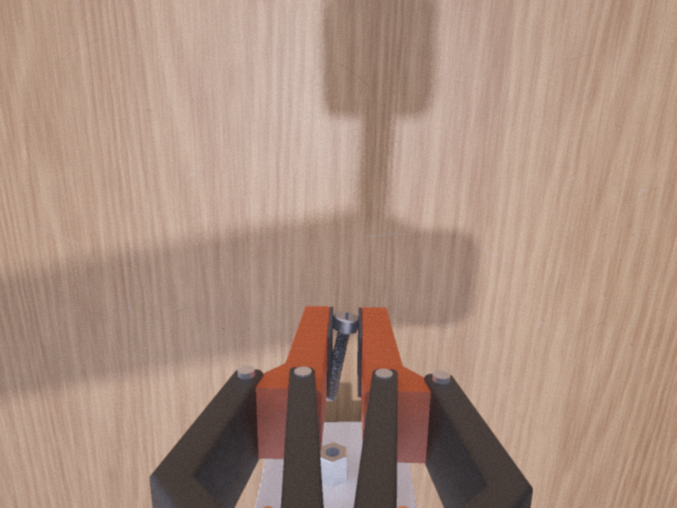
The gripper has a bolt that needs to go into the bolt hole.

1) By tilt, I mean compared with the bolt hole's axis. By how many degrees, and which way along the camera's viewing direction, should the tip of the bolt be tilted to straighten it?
2° away from the camera
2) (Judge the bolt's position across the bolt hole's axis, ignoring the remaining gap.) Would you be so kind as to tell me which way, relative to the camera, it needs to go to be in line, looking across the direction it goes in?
Away from the camera
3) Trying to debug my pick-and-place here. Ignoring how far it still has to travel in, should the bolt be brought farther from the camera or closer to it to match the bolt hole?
Farther
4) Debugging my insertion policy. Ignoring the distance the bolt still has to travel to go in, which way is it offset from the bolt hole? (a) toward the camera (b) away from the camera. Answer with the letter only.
a
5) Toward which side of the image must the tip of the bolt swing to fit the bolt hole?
Right
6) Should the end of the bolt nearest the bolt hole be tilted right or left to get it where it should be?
right
